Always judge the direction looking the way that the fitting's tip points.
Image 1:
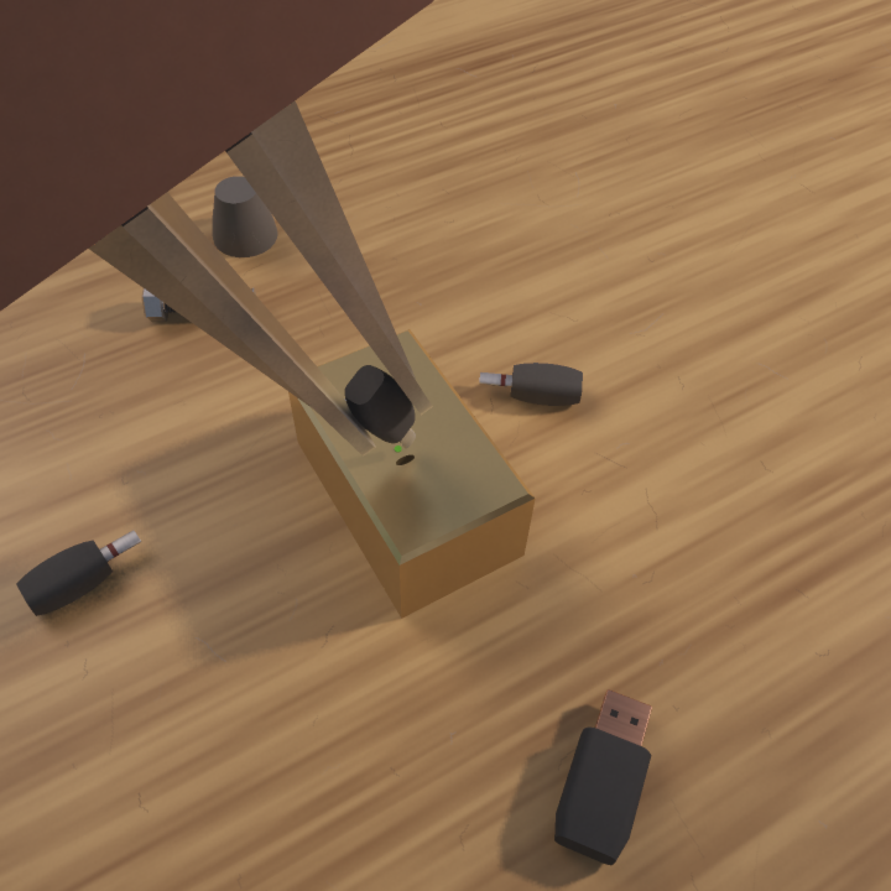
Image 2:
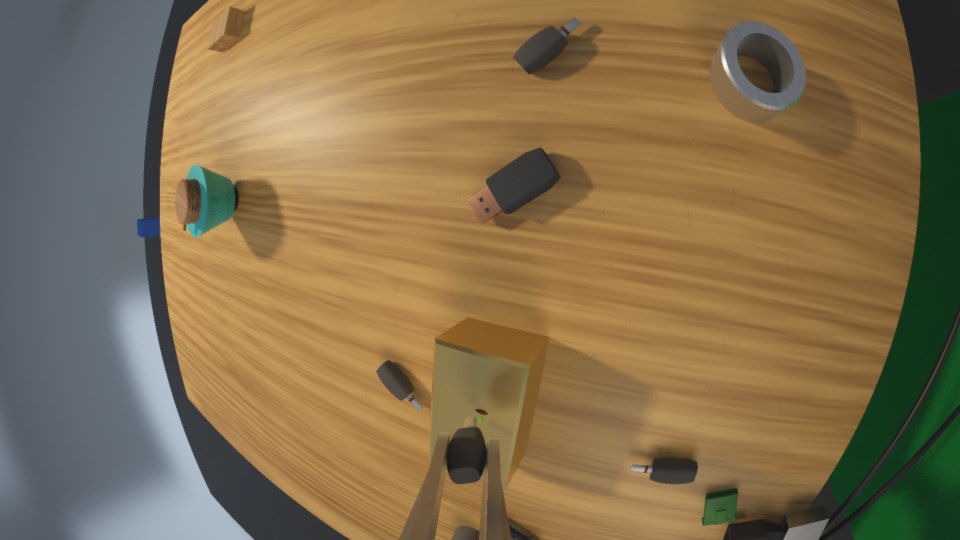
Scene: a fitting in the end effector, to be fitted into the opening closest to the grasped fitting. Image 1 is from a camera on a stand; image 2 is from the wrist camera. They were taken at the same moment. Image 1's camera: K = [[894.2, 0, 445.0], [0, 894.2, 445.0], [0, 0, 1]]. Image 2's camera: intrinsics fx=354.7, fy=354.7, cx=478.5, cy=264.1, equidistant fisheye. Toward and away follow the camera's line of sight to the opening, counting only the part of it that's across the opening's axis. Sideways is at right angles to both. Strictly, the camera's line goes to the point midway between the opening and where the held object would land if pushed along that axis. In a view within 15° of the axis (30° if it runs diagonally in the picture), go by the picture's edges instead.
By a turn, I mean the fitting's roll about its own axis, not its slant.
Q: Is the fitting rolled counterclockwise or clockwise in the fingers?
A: counterclockwise
